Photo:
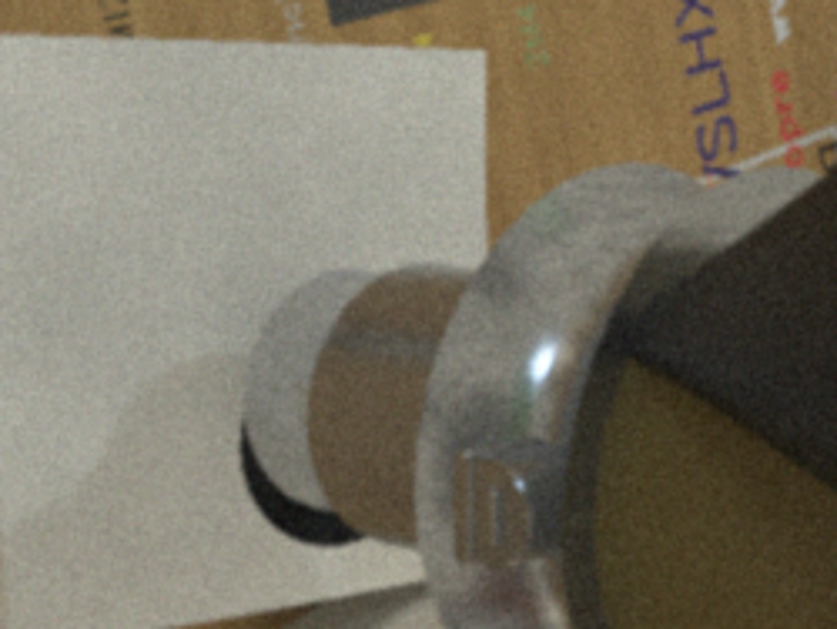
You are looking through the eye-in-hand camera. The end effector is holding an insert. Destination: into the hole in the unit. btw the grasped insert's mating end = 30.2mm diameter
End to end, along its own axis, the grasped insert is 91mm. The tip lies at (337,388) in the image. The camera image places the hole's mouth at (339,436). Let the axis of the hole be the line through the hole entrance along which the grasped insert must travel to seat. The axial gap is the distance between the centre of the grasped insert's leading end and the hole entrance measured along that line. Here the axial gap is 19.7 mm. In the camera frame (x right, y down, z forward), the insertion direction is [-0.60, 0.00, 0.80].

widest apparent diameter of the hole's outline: 225 px
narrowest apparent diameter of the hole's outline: 188 px
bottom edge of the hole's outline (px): (310,545)
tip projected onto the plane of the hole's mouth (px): (261,368)
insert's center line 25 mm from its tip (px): (475,416)
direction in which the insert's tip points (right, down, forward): [-0.69, -0.01, 0.72]

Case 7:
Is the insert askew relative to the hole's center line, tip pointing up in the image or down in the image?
down
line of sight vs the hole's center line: 33°

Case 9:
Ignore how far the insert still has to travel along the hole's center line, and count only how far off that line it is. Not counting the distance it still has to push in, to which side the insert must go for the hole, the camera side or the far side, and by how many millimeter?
To the far side, 15.2 mm.

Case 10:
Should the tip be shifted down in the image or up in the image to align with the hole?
down

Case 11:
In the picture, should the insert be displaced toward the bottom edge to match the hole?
Yes
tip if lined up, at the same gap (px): (419,460)

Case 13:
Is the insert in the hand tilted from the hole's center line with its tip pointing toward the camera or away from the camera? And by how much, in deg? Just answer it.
6° toward

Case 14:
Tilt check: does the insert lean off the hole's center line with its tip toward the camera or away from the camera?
toward
